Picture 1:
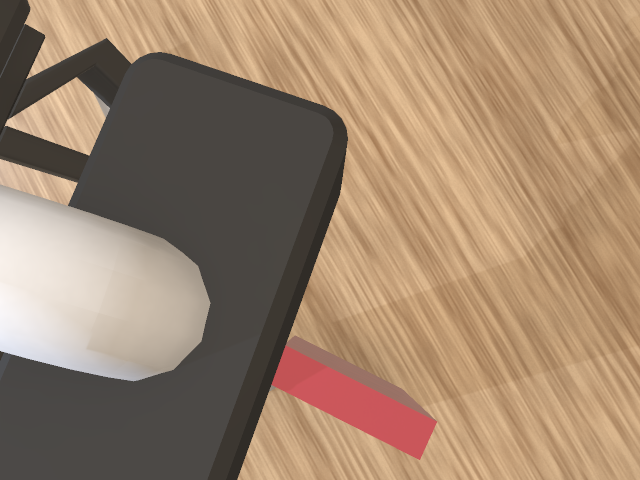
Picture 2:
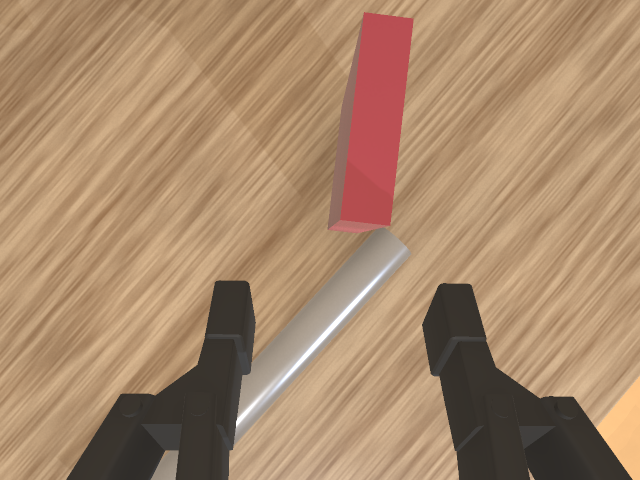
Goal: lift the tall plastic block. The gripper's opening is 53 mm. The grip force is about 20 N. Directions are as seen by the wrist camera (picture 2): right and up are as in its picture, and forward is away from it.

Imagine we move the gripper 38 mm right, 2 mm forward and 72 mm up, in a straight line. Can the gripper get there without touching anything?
No

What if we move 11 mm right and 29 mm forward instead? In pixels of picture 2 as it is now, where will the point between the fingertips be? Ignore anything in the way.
(366, 292)

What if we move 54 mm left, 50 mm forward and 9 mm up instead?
(204, 263)

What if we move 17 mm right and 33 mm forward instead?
(381, 292)

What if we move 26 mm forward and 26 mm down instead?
(337, 365)

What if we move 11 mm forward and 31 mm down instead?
(339, 395)

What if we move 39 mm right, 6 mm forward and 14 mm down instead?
(464, 347)

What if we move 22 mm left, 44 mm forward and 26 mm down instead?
(281, 353)
